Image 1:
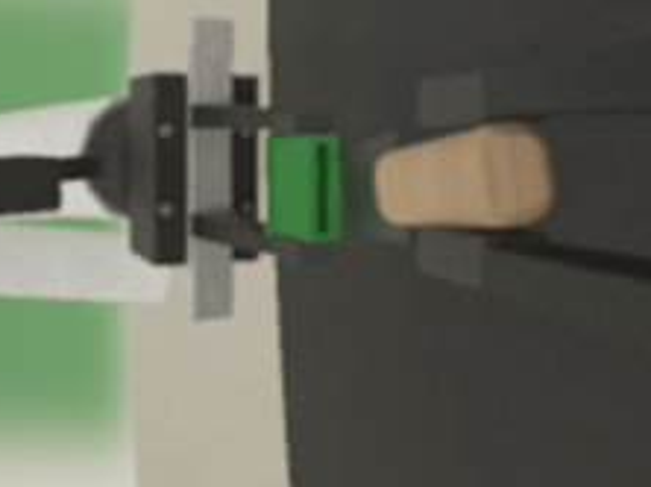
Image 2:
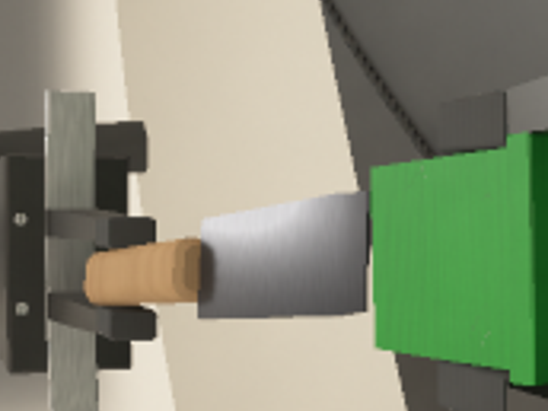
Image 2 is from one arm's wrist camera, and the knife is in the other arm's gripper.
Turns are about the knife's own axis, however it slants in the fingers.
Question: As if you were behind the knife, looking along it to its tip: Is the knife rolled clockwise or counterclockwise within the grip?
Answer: Counterclockwise

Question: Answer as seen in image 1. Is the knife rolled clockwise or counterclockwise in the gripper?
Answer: Counterclockwise

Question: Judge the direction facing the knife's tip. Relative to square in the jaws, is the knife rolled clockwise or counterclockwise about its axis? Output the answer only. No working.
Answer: Clockwise

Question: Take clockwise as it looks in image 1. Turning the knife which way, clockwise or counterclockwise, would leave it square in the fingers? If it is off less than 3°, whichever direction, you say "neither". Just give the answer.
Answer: Clockwise
